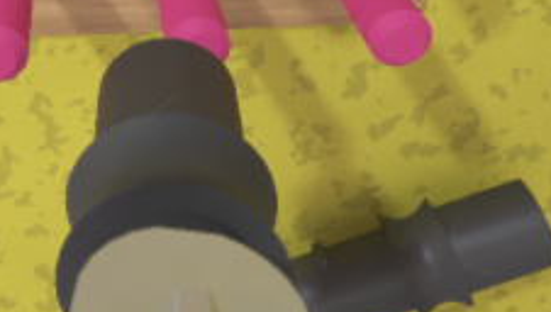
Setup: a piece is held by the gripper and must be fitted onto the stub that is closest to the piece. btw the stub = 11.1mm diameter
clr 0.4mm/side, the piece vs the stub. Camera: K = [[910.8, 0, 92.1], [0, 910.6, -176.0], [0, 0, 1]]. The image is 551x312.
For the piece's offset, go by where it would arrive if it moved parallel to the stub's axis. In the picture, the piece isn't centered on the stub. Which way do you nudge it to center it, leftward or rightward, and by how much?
Rightward, 7 mm
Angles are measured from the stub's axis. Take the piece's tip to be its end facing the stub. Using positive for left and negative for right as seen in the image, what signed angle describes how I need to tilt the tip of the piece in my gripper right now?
4.3°
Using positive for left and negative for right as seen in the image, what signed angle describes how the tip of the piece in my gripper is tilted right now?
-4.3°
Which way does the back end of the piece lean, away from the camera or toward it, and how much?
Toward the camera, 2.8 degrees.
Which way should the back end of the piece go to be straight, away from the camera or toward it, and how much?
Away from the camera, 2.8 degrees.
